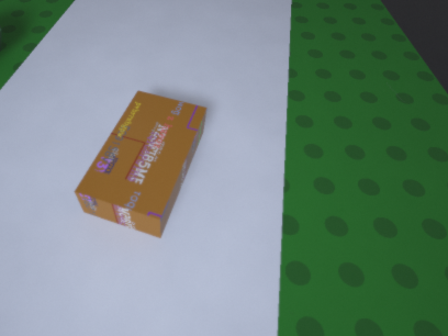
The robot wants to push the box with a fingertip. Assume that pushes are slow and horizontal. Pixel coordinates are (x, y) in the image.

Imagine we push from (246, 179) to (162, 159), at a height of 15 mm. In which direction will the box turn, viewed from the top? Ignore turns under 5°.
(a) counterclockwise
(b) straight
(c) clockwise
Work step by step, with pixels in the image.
In the image, it goes mostly left.
The center of mass is at (148, 157).
The push's line passes through the center of mass.
Pushing left, through the center of mass, slides it with almost no turn.
Answer: b
